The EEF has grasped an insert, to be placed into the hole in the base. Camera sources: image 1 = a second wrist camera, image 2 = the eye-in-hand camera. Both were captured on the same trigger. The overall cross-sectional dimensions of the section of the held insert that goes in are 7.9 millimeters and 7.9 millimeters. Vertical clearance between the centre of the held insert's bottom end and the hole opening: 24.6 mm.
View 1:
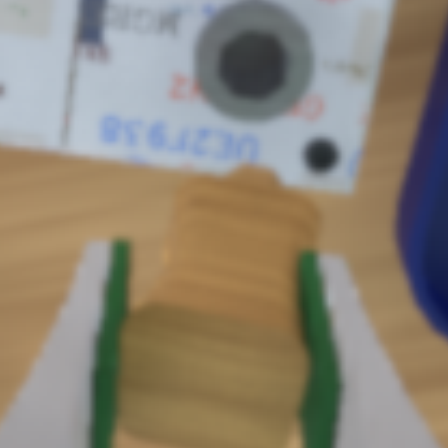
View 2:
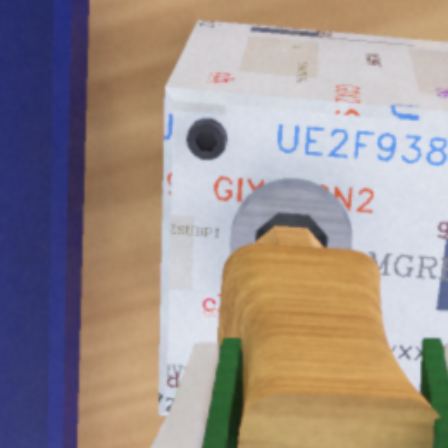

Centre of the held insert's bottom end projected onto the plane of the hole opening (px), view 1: [245, 124]
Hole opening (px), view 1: [253, 65]
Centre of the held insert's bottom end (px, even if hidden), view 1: [252, 196]
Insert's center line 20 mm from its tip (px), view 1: [234, 271]
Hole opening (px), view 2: [291, 248]
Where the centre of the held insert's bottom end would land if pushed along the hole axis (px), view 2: [293, 187]
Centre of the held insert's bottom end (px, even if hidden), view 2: [286, 261]
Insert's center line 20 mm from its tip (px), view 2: [306, 344]
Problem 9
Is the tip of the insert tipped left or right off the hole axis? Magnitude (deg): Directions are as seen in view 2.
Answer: Left, 7 deg
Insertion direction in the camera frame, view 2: [0.00, -0.47, 0.88]
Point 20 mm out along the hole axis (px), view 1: [260, 116]
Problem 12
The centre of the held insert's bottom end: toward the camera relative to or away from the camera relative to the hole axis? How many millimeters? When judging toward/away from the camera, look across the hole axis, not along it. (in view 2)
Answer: Toward, 7.9 mm
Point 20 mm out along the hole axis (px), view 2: [285, 312]
